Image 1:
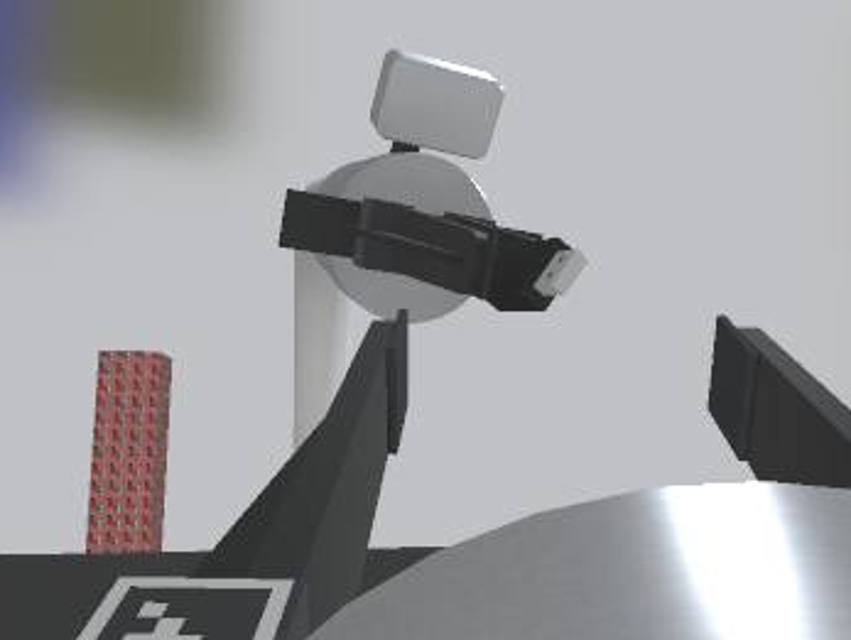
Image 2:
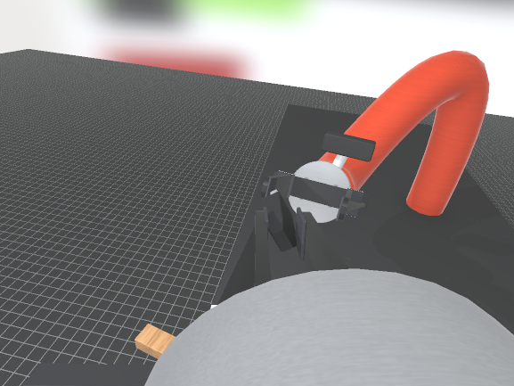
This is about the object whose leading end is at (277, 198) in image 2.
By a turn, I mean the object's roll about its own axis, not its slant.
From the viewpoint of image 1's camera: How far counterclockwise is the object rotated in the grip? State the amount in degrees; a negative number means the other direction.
-30

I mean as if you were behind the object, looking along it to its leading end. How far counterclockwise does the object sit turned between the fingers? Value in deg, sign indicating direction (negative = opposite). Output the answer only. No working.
30

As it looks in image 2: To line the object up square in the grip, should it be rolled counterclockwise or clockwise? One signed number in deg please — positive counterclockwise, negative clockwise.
-30
